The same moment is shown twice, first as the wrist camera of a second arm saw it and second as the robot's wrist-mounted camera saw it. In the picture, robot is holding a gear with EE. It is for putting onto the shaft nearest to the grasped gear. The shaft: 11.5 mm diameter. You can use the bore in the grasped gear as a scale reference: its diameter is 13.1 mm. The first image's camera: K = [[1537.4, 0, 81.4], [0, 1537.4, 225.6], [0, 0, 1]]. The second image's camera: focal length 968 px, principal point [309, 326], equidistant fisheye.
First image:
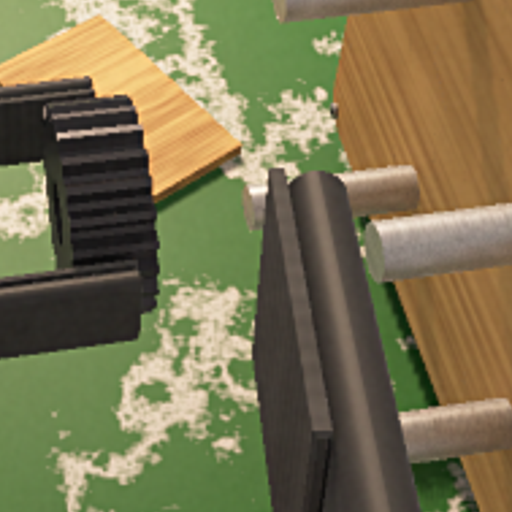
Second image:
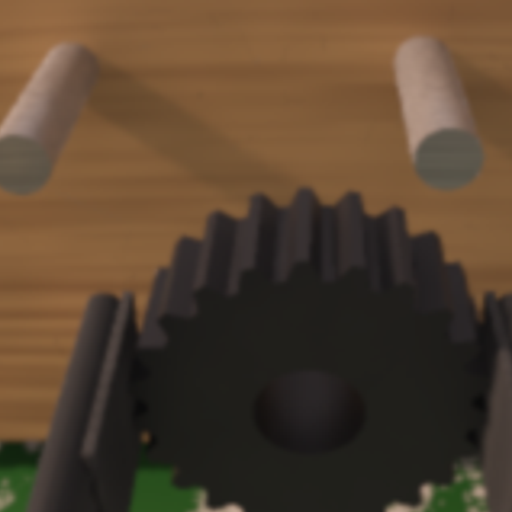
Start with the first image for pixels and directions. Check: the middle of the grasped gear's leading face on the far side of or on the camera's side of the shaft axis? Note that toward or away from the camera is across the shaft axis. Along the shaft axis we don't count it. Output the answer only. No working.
Far side
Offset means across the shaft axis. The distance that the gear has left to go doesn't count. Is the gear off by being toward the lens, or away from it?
Away from the lens, 16.7 mm.
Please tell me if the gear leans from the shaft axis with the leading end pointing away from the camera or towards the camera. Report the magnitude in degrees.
0 degrees
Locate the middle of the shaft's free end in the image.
[374, 252]
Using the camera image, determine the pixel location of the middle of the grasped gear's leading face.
[138, 203]
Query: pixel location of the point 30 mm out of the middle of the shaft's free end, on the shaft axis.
[215, 273]
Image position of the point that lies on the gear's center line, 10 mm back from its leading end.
[87, 209]
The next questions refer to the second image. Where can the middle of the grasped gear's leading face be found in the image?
[311, 331]
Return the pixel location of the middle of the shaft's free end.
[448, 159]
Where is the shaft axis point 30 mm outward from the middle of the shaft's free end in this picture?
[474, 262]
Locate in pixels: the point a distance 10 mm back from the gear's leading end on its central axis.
[310, 381]
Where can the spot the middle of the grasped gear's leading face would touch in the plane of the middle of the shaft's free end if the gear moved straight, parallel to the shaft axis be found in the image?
[311, 181]
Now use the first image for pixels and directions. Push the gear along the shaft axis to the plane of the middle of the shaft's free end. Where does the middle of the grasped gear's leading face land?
[338, 178]
